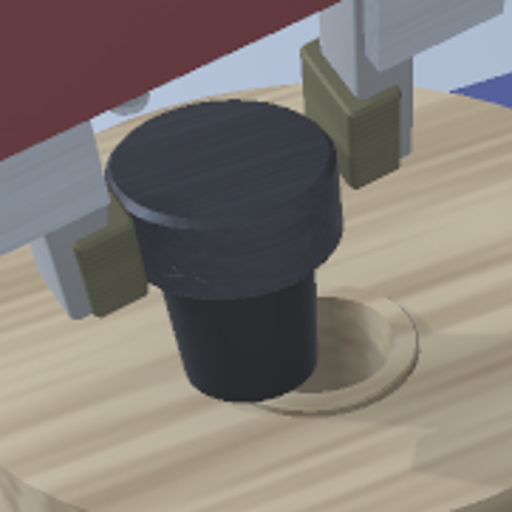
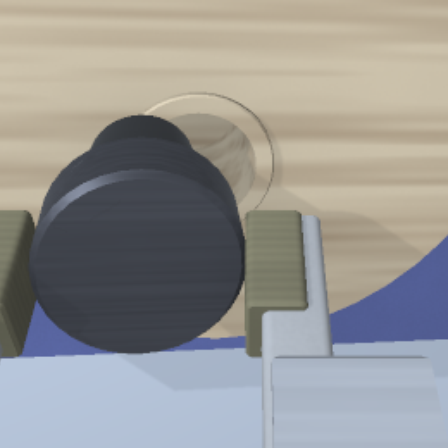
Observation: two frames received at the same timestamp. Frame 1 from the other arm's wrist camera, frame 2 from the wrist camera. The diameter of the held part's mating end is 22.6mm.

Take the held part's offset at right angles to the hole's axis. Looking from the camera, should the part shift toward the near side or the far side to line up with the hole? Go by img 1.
Far side

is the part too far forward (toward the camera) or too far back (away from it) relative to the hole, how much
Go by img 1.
too far forward, 2 mm

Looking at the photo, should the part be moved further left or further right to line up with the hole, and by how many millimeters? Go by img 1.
Further right, 10 mm

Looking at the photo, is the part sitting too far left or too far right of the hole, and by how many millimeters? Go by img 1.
Too far left, 10 mm
